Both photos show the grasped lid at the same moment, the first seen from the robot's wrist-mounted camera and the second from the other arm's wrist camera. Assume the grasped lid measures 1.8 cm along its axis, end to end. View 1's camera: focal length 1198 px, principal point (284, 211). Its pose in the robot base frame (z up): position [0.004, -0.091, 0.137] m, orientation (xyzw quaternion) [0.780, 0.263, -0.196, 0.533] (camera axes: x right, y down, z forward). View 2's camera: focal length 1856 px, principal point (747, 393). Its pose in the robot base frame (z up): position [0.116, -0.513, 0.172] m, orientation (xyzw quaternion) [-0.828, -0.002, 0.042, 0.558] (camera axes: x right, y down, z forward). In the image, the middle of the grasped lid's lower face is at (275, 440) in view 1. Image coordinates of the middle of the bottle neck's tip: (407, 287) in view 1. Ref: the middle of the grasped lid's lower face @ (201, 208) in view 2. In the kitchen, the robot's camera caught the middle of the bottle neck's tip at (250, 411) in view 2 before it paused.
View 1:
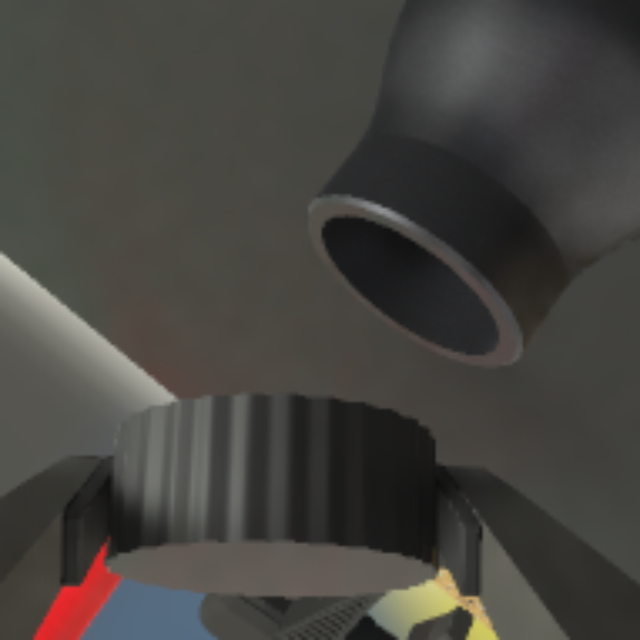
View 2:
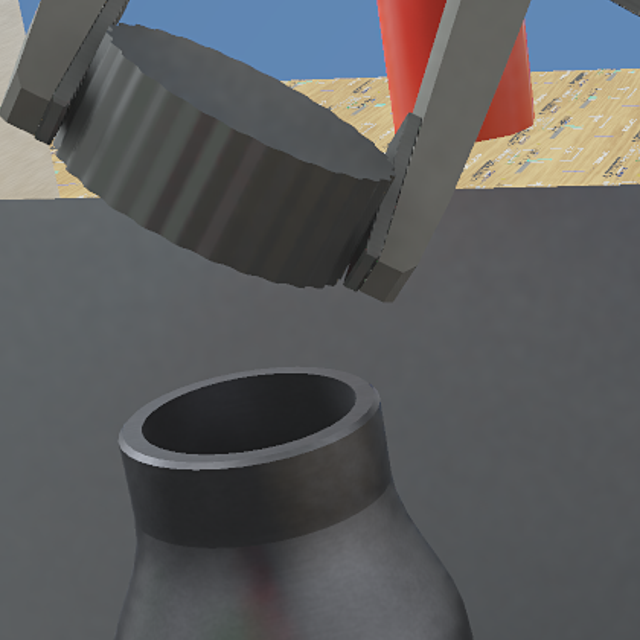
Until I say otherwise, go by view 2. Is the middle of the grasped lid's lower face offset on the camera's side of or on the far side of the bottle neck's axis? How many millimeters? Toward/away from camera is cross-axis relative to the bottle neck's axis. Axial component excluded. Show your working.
View 2: leading end at (201, 208), bottle neck at (250, 411)
View 1: leading end at (275, 440), bottle neck at (407, 287)
Let g be the gap along the axis, d the offset away from view 2's camera, and s the offset to the right in view 2
s ≈ -1.6 mm
In view 2 it looks 30.3 mm out along the axis: 0.94 g + 0.35 d = 30.3
In view 1 it looks 28.3 mm out along the axis: 0.93 g - 0.35 d - 0.09 s = 28.3
Solving: g = 31.3 mm, d = 2.6 mm
=> Far side, 2.6 mm

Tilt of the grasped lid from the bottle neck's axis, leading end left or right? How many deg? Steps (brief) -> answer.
Leading end at (201, 208)
10 mm back along its center line: (232, 149)
If it were straight, that would be at (189, 141)
The difference has a component of 40.5 px right
At about 7.18 px/mm, that's 40.5 / 7.18 = 5.6 mm
Its rear end leans asin(5.6 / 10) = 34° that way, so its leading end points left
=> Left, 34°

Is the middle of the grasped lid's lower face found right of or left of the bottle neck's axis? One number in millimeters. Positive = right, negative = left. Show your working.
Leading end at (201, 208), bottle neck at (250, 411)
Gap along the axis ≈ 31.3 mm
Pushed straight on, it lands at (238, 407)
Its miss has a component of 10.8 px left
Scale that way ≈ 6.84 px/mm
Offset = 10.8 / 6.84 = 1.6 mm
=> -1.6
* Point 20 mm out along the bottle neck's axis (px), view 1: (331, 391)
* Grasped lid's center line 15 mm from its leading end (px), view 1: (272, 550)
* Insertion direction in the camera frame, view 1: [0.59, -0.73, 0.36]
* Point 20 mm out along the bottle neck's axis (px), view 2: (227, 286)
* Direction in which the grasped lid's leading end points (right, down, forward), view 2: [-0.50, 0.84, 0.22]
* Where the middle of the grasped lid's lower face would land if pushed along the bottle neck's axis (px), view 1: (398, 273)
